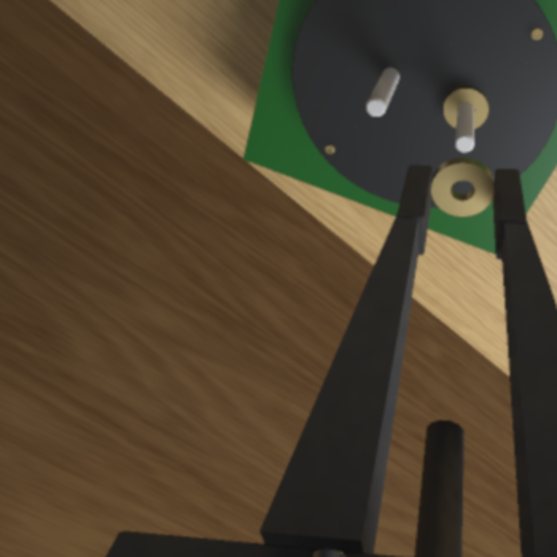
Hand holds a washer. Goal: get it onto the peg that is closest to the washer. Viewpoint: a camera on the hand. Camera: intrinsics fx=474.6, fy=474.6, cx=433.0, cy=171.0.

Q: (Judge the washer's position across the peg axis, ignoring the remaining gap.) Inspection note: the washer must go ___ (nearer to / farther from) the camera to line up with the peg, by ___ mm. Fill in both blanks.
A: Farther from, 1.6 mm
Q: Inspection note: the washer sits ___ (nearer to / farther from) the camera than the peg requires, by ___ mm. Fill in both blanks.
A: Nearer to, 1.6 mm
